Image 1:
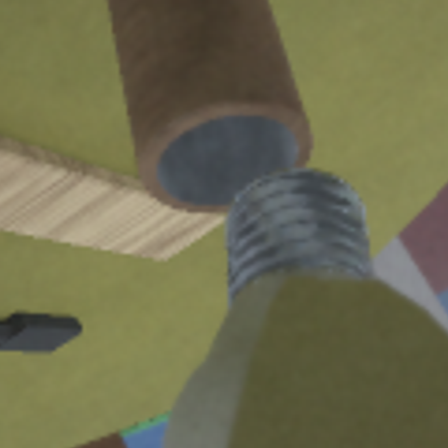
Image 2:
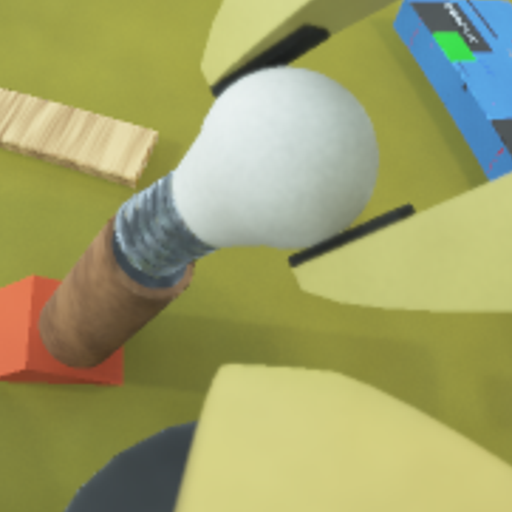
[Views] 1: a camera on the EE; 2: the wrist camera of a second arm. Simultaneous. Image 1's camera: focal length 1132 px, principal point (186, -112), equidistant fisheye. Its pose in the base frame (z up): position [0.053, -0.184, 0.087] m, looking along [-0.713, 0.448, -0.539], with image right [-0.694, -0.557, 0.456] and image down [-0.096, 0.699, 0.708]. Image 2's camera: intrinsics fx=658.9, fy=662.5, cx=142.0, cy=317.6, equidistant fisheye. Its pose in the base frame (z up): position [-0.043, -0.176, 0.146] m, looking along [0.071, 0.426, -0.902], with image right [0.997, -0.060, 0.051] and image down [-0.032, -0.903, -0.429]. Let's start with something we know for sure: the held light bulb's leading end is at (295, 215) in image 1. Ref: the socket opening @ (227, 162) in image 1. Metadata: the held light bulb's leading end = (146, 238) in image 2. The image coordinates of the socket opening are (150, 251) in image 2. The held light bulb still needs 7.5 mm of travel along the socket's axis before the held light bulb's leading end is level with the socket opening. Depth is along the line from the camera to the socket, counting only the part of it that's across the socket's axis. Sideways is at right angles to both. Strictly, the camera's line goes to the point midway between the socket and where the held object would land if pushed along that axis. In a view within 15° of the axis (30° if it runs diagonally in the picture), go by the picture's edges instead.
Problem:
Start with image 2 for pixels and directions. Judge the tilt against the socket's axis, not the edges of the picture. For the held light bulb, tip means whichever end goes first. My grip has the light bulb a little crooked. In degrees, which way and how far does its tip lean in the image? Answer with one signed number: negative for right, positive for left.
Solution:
13°
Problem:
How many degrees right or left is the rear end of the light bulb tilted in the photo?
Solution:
13° right.
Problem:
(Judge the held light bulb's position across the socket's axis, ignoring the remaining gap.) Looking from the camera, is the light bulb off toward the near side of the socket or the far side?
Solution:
Near side
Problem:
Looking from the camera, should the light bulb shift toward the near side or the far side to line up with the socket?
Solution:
Far side
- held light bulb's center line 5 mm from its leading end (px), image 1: (298, 251)
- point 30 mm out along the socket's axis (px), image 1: (295, 423)
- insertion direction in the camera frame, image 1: [-0.17, -0.60, 0.78]
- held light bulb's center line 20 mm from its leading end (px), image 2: (237, 186)
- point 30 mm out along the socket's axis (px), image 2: (242, 153)
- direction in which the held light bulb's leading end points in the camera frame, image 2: [-0.65, 0.29, 0.70]
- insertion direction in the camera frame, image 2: [-0.43, 0.39, 0.82]
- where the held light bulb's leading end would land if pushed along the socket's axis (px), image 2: (127, 259)
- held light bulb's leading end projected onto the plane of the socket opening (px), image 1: (277, 157)
